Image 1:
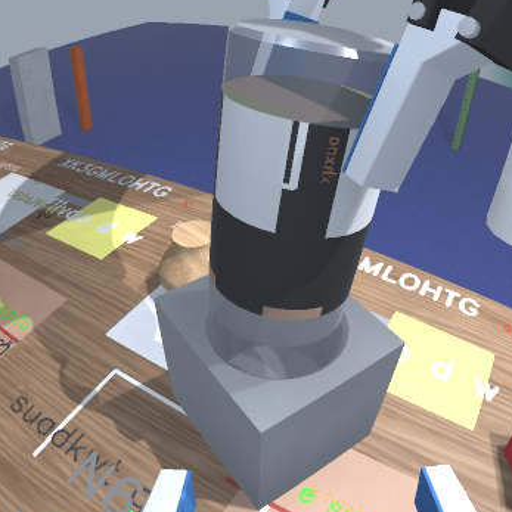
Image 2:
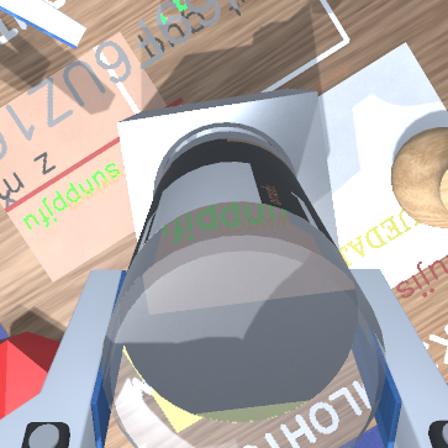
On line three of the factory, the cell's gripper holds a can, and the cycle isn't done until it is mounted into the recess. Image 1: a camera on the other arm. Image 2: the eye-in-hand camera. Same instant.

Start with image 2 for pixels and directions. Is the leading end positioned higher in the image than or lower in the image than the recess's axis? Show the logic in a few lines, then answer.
Leading end at (227, 198), recess at (226, 195)
Gap along the axis ≈ 12.5 mm
Pushed straight in, it lands at (225, 191)
Its miss has a component of 3.8 px toward the top of the picture
Scale that way ≈ 2.46 px/mm
Offset = 3.8 / 2.46 = 1.5 mm
So: Higher
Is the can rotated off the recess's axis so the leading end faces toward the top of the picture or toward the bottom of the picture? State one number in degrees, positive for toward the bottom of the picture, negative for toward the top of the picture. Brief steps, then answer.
Leading end at (227, 198)
50 mm back along its center line: (232, 256)
If it were straight, that would be at (234, 240)
The difference has a component of 16.3 px toward the bottom of the picture
At about 3.53 px/mm, that's 16.3 / 3.53 = 4.6 mm
Its back end leans asin(4.6 / 50) = 5° that way, so its leading end points toward the top of the picture
So: -5
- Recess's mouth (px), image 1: (277, 322)
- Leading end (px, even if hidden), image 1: (275, 301)
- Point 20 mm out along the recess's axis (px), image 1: (280, 285)
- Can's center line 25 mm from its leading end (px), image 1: (285, 247)
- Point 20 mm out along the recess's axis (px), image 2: (228, 207)
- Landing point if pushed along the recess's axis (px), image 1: (274, 323)
